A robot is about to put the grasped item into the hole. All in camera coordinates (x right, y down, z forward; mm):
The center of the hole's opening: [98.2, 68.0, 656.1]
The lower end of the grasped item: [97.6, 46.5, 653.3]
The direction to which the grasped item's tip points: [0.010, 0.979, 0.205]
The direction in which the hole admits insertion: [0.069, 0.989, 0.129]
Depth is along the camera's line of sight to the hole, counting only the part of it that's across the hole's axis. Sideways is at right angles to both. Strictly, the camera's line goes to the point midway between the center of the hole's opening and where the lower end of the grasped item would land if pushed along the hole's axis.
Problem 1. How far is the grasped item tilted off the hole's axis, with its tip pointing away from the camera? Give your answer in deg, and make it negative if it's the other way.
3.9
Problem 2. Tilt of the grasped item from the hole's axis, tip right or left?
Left
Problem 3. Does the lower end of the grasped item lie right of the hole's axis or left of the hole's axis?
Right
